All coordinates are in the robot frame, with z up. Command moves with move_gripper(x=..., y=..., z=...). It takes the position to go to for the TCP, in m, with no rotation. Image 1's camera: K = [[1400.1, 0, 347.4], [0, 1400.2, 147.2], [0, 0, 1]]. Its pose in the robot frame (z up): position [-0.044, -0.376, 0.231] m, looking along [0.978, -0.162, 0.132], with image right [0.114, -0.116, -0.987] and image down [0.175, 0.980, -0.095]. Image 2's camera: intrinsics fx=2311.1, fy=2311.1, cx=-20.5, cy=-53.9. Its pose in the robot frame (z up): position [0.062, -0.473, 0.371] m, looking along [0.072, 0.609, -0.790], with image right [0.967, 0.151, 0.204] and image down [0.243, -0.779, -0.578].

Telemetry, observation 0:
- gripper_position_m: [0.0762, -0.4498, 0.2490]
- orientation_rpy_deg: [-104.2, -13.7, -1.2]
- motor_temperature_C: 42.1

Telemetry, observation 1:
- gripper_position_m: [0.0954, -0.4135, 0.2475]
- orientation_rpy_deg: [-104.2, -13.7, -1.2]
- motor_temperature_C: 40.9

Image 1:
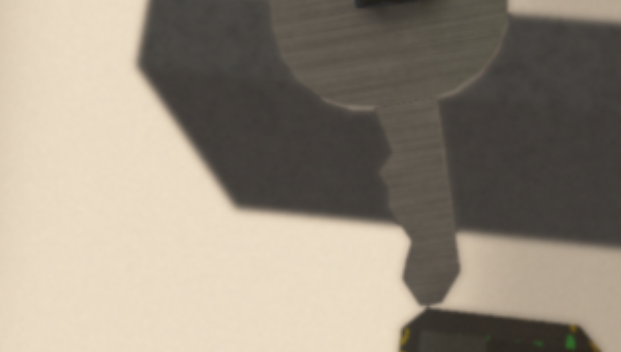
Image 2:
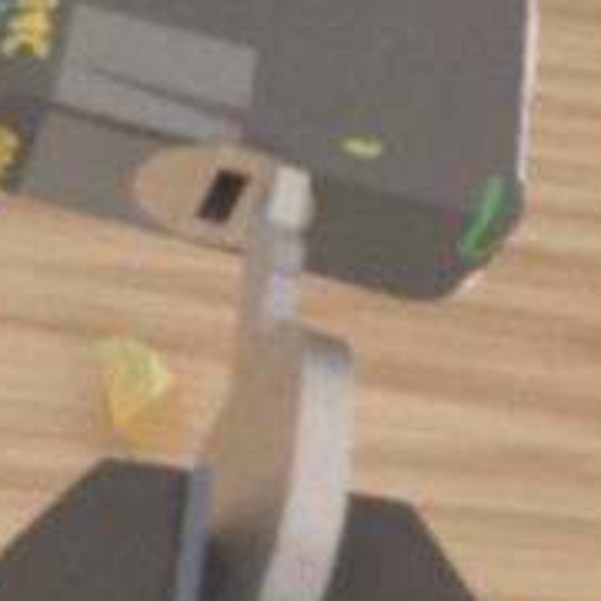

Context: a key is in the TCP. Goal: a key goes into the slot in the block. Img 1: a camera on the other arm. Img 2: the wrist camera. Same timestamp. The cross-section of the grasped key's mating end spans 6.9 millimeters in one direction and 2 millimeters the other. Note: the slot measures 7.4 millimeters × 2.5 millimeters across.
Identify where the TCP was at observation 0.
[0.0762, -0.4498, 0.2490]
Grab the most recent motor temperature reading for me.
40.9 C
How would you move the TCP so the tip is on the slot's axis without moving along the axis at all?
move_gripper(x=0.0929, y=-0.4133, z=0.2409)
